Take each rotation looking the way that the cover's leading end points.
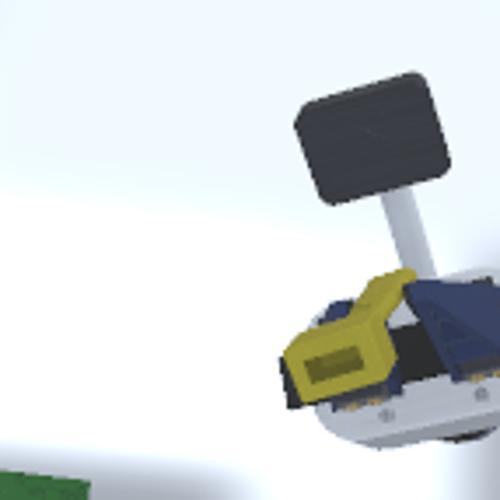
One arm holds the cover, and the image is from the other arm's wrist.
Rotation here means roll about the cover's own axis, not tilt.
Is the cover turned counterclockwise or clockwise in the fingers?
Clockwise
